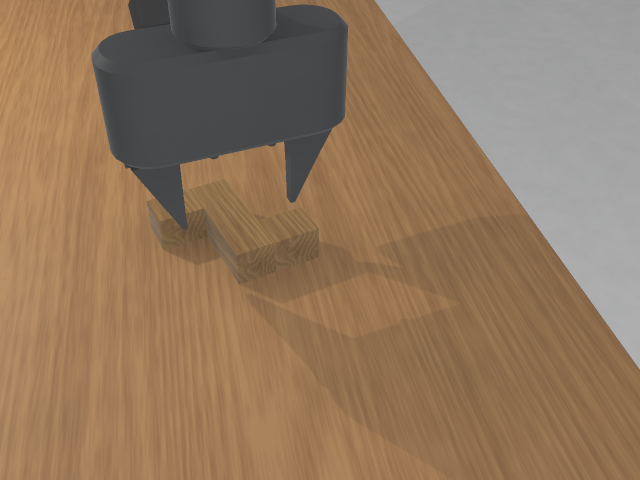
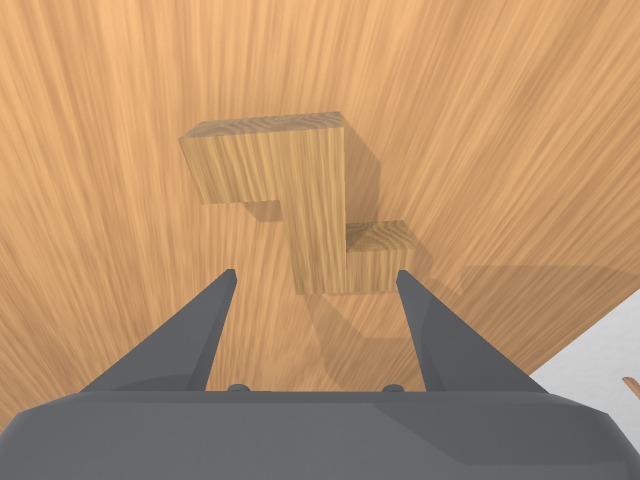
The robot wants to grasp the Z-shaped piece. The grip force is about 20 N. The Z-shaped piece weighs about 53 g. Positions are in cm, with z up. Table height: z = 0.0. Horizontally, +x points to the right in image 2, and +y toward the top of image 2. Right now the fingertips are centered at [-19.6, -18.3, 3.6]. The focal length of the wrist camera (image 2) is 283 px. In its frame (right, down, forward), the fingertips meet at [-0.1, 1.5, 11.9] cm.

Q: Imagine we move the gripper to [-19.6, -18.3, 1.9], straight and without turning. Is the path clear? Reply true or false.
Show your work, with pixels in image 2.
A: Path of the gripper's tip: [316, 275] to [317, 250]
Height above the table: 3.6 cm to 1.9 cm
After 1.3 cm, a finger hits the Z-shaped piece at [392, 251].
Answer: false

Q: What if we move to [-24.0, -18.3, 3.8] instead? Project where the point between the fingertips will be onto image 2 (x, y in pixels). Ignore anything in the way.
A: [211, 279]

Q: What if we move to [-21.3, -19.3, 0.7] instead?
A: [284, 251]

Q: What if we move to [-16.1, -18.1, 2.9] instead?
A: [396, 262]

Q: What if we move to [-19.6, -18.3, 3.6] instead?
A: [317, 275]

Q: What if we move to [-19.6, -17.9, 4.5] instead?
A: [316, 284]

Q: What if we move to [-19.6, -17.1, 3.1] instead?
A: [316, 247]
